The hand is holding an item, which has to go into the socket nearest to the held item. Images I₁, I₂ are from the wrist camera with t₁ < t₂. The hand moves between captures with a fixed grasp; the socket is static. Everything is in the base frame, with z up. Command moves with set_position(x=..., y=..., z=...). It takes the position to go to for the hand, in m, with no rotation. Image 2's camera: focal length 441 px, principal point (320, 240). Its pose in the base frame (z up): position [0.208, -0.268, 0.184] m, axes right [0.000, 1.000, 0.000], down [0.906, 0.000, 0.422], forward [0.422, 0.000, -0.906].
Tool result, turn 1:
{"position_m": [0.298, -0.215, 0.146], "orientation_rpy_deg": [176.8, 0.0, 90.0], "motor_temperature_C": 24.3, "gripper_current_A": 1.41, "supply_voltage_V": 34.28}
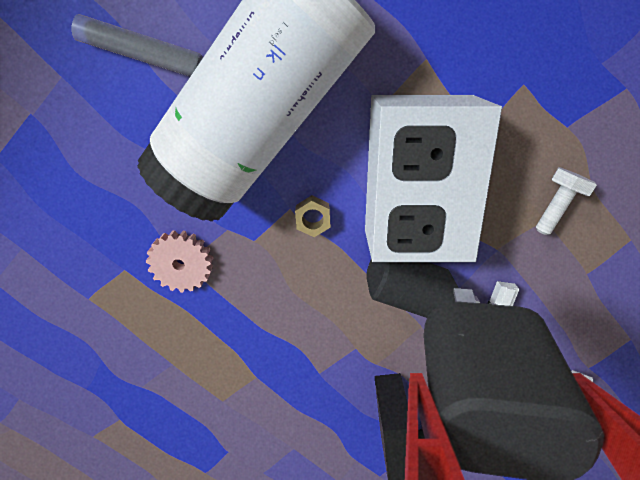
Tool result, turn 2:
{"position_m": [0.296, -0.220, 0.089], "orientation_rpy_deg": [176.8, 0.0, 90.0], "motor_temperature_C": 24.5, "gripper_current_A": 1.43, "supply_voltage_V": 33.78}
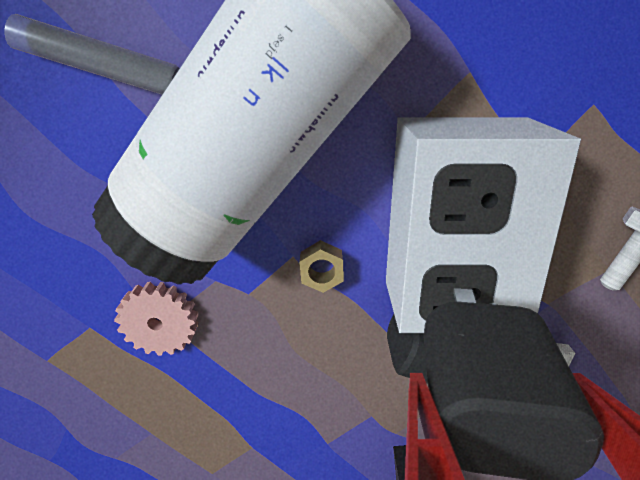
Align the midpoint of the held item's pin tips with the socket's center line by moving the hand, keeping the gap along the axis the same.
set_position(x=0.296, y=-0.224, z=0.089)
